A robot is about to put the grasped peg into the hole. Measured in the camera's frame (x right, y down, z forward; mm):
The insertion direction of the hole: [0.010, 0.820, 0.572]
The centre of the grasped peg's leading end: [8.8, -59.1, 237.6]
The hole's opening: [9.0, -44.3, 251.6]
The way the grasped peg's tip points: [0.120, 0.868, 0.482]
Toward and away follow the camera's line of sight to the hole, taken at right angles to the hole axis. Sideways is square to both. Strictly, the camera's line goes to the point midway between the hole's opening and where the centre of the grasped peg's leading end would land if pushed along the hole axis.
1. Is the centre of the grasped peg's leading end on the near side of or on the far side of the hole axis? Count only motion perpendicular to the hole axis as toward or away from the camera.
near side
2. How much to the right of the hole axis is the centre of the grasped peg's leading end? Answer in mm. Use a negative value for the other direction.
+0.1
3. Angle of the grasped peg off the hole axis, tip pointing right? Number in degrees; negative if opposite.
+7
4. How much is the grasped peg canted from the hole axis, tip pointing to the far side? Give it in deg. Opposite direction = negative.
-6
